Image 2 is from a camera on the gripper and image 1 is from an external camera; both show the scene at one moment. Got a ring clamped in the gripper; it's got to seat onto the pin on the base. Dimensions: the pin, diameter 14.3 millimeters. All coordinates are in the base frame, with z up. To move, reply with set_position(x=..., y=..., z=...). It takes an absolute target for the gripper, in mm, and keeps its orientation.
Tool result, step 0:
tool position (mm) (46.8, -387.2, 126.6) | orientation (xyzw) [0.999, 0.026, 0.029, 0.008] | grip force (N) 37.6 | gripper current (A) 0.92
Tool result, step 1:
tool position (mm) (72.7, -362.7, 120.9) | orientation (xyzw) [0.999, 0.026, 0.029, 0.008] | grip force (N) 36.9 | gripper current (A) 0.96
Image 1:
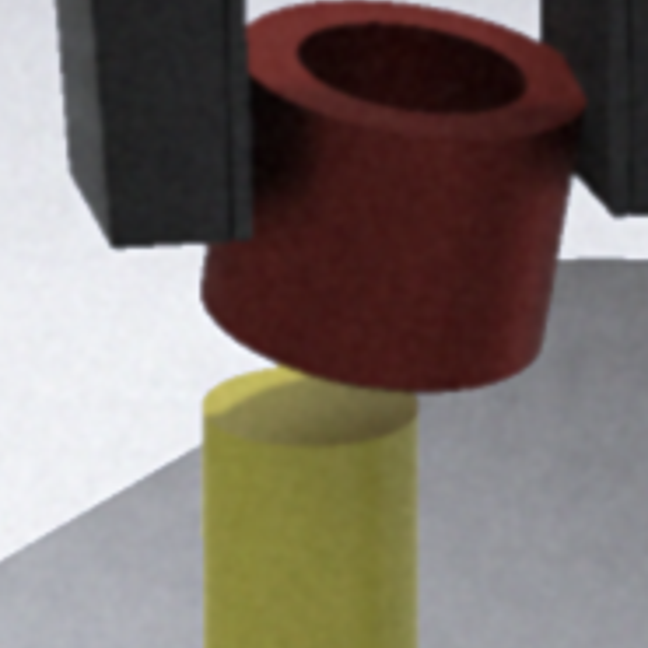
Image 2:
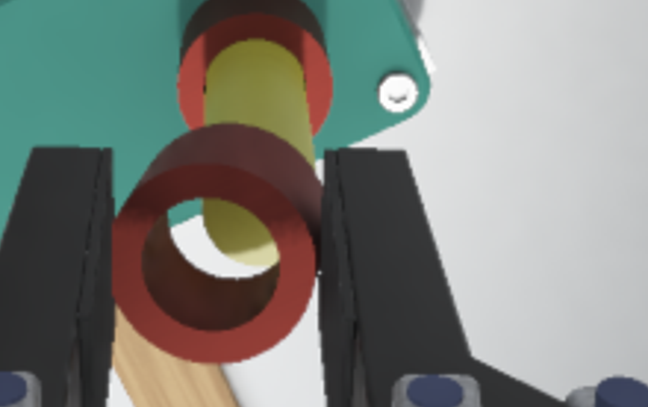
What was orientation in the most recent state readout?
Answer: [0.999, 0.026, 0.029, 0.008]
